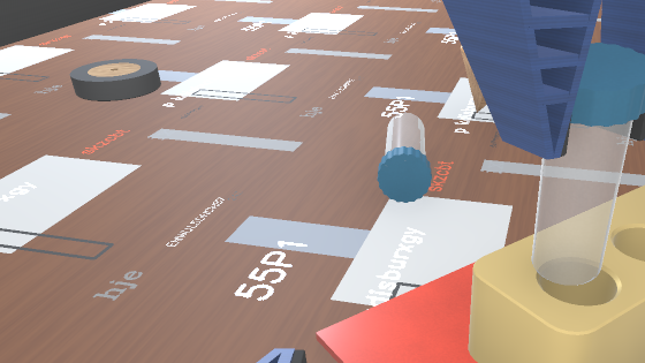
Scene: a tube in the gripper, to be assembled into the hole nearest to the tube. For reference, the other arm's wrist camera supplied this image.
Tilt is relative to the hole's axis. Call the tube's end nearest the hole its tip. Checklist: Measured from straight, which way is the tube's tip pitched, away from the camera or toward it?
The tip is pitched 10° away from the camera.
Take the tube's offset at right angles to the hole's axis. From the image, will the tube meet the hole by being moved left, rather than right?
No
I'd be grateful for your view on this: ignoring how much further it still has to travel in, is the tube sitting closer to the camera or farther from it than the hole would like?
farther
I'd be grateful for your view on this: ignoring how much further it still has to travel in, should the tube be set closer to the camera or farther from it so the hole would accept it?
closer
